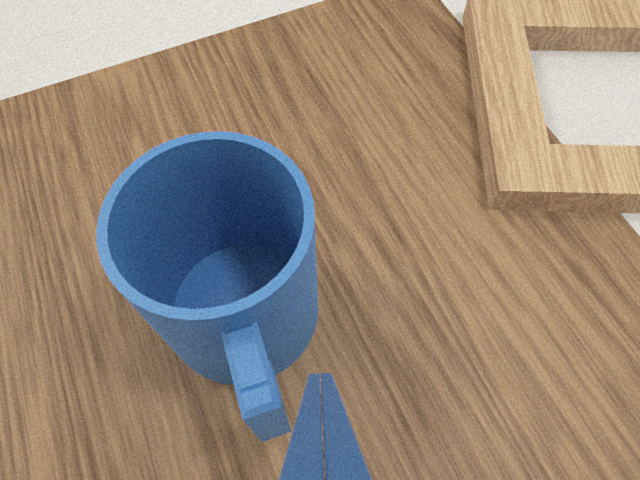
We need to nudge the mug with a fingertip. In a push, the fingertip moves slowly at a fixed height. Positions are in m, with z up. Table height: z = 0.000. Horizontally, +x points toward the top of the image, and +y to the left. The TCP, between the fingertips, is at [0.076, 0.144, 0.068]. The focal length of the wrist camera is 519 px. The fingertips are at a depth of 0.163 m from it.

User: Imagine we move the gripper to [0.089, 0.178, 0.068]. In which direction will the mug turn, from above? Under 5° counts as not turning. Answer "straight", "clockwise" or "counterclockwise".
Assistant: clockwise
